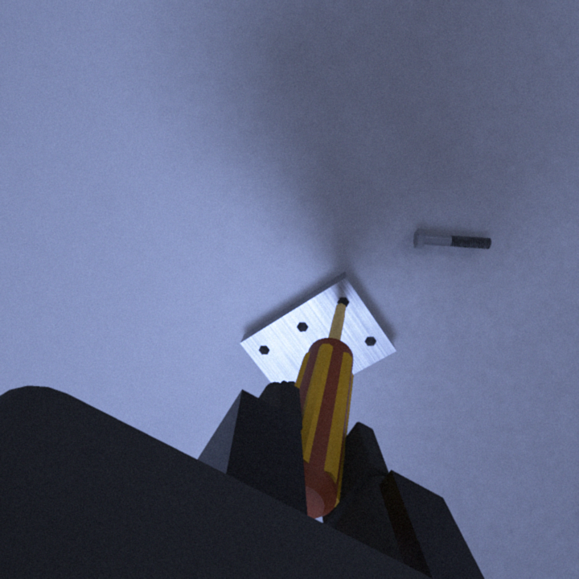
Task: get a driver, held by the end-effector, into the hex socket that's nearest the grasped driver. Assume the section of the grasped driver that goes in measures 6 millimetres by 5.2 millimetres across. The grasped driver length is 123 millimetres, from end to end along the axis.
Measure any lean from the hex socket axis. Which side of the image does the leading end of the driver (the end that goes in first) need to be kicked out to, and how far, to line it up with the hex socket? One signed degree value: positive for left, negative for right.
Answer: 7.0°

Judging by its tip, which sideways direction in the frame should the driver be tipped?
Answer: Left

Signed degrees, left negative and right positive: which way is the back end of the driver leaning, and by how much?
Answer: -7.0°

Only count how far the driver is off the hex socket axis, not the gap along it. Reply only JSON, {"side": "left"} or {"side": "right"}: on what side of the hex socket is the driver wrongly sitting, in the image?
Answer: {"side": "left"}

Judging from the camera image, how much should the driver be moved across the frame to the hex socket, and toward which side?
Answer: 1.4 mm toward the right

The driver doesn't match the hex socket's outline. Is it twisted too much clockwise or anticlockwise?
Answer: anticlockwise

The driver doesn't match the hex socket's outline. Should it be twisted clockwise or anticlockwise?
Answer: clockwise

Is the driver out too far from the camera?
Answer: Yes

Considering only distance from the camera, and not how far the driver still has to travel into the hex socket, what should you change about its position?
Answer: Move it closer to the camera

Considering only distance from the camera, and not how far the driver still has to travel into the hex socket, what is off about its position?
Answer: It is too far from the camera

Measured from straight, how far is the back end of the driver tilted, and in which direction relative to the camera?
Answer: 4.1°, away from the camera

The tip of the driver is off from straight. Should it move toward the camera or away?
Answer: away

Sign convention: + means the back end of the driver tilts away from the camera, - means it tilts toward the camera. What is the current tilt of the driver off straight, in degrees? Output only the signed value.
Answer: +4.1
